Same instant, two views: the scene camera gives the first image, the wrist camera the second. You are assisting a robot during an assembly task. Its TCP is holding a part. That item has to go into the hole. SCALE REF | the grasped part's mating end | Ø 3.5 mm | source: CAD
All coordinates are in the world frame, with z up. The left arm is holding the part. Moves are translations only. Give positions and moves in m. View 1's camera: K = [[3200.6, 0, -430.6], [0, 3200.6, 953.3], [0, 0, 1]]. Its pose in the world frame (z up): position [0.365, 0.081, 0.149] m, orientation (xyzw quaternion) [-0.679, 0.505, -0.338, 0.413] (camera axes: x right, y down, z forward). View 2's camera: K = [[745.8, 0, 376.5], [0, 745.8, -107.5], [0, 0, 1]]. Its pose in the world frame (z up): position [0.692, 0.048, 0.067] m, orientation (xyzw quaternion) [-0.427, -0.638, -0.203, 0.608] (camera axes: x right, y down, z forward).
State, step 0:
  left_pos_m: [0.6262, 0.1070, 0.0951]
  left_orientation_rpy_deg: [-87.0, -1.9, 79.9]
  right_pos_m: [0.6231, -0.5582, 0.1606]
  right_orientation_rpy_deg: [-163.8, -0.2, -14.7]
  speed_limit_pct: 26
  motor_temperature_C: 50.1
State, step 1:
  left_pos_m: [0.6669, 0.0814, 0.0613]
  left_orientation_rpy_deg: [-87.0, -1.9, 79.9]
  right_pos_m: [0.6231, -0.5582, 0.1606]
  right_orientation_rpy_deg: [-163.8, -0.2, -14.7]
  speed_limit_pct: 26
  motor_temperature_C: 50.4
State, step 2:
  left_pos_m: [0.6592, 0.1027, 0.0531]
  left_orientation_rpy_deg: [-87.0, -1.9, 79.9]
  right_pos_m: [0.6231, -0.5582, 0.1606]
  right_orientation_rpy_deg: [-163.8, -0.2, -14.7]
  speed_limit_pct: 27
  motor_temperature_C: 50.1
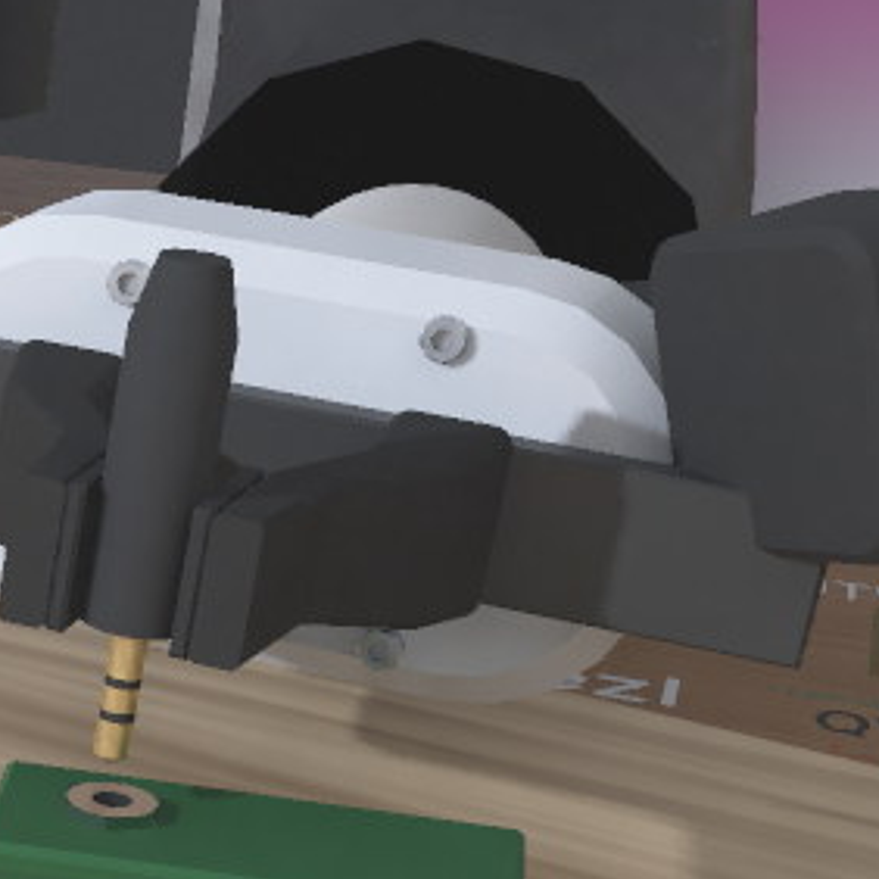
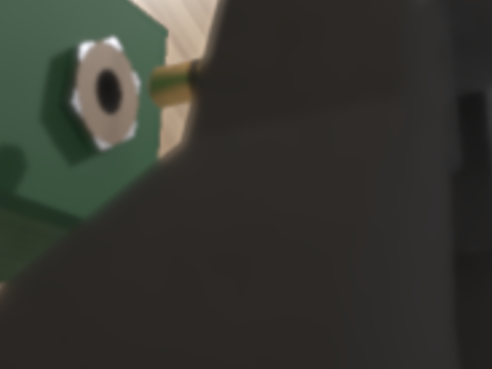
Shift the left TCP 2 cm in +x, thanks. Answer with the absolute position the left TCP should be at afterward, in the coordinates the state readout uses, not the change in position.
[0.6792, 0.1027, 0.0531]
